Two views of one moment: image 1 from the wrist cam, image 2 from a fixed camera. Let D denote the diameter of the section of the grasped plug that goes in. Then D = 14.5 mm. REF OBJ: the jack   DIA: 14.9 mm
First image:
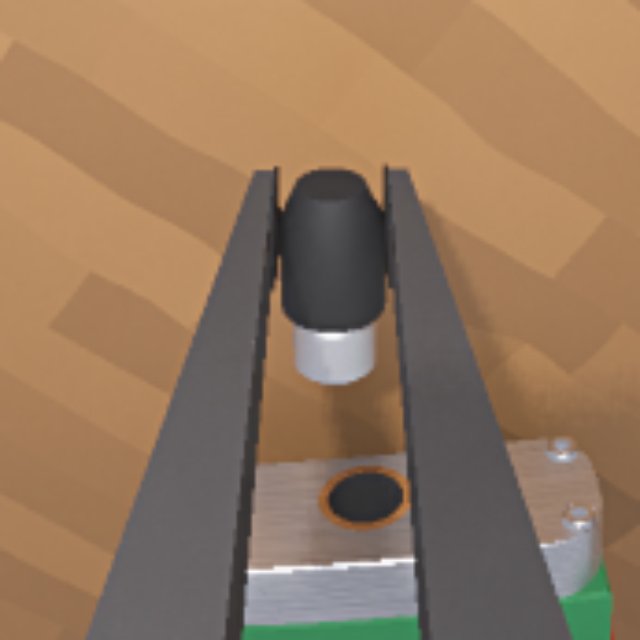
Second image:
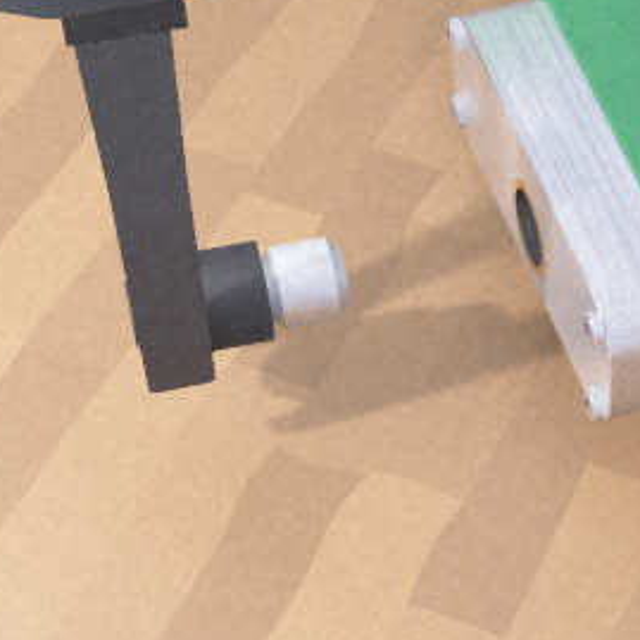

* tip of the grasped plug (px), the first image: [335, 368]
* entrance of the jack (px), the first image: [365, 497]
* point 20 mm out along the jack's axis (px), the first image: [355, 421]
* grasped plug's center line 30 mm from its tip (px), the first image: [331, 222]
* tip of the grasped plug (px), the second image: [344, 275]
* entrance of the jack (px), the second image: [528, 227]
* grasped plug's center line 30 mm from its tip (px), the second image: [172, 307]
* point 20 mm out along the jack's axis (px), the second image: [422, 254]
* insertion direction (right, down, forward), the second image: [0.93, -0.25, 0.27]
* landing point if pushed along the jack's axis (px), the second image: [532, 227]
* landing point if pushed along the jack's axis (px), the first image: [354, 506]
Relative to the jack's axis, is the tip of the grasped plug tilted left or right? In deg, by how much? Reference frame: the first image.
left, 5°
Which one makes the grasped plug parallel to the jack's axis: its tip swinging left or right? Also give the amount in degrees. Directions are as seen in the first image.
right, 5°
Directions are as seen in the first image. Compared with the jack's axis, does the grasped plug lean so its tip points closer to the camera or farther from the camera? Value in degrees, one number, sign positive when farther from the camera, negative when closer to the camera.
0
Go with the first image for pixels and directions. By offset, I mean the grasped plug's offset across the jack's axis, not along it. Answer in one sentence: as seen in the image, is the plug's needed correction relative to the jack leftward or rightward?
Its needed correction is rightward.
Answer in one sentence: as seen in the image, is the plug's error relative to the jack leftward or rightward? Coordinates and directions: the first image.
Its error is leftward.
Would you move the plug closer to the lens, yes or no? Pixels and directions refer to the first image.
No
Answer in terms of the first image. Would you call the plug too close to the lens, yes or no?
Yes
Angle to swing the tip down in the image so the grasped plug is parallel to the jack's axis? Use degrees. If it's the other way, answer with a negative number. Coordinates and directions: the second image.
-4
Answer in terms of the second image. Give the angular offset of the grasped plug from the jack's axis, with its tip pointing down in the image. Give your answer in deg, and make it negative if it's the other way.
+4
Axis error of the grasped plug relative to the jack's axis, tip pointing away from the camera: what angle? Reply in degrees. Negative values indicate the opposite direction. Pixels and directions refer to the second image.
-3
